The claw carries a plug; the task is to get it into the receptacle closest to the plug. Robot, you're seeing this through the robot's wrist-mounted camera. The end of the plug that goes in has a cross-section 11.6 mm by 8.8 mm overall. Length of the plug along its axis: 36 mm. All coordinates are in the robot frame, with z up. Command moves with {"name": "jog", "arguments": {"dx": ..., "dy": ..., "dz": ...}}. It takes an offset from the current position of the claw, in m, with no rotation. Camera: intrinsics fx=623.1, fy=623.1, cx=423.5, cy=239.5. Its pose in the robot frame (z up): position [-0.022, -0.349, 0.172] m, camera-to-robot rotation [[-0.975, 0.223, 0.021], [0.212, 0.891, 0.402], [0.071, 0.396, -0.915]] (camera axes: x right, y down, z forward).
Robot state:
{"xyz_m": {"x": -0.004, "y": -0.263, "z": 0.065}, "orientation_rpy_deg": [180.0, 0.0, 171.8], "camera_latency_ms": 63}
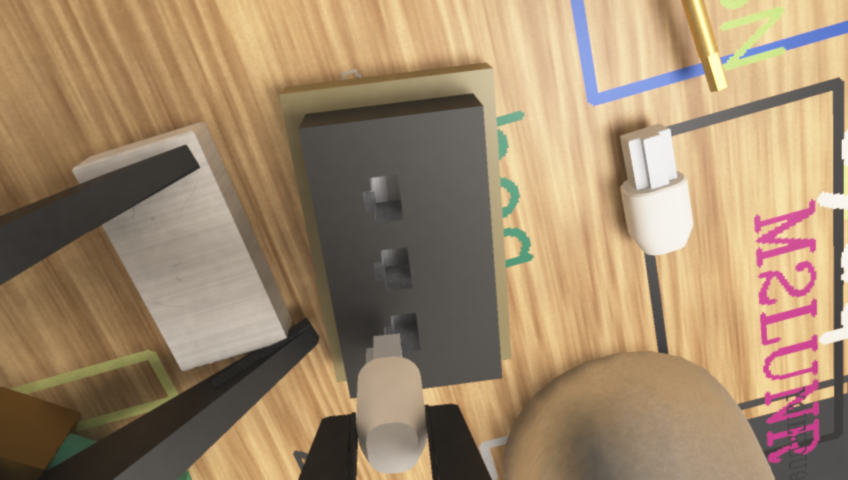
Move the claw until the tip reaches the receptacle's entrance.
{"name": "jog", "arguments": {"dx": -0.005, "dy": 0.001, "dz": -0.010}}
